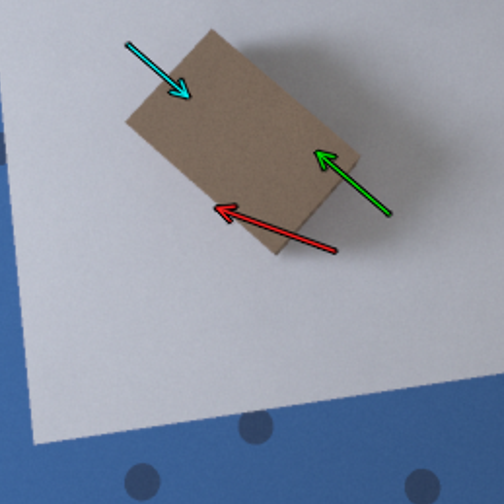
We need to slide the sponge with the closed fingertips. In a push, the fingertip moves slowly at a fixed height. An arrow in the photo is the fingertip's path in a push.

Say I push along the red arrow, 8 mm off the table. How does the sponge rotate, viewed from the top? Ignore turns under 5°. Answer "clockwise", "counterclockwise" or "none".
clockwise
